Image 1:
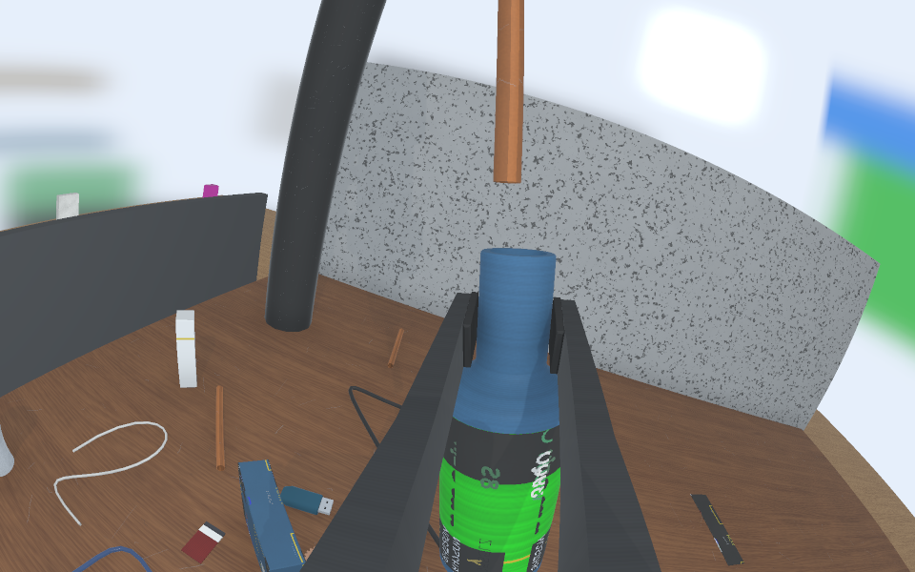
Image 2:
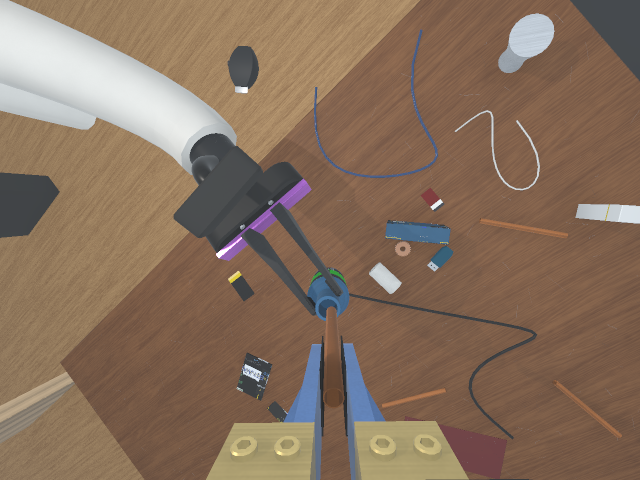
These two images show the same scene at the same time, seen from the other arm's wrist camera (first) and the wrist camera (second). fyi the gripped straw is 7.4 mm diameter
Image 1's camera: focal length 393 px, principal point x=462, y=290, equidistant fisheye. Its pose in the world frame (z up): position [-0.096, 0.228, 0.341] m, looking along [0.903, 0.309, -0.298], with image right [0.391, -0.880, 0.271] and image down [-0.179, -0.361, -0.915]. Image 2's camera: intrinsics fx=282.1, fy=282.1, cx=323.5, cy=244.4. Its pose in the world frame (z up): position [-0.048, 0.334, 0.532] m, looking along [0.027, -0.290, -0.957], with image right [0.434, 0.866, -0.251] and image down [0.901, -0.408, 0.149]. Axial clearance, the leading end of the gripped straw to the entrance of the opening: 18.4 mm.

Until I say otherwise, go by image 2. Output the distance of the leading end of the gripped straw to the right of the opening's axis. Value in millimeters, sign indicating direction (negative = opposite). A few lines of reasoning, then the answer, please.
Tip at x=331, y=311, opening at x=328, y=308
Gap along the axis ≈ 18.4 mm
Pushed straight in, it lands at x=331, y=305
Its miss has a component of 3.3 px right
Scale that way ≈ 1.26 px/mm
Offset = 3.3 / 1.26 = 2.6 mm
Answer: +2.6
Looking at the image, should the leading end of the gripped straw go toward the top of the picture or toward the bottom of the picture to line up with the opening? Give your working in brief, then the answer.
Tip at x=331, y=311, opening at x=328, y=308
Gap along the axis ≈ 18.4 mm
Pushed straight in, it lands at x=331, y=305
Its miss has a component of 3.6 px toward the top of the picture
Scale that way ≈ 1.25 px/mm
Offset = 3.6 / 1.25 = 2.9 mm
Answer: down
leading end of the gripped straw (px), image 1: x=507, y=182
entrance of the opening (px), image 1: x=518, y=251
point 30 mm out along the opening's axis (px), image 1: x=523, y=140
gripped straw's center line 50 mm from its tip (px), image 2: x=332, y=336
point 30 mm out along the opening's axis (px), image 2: x=327, y=320
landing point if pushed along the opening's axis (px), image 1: x=503, y=251
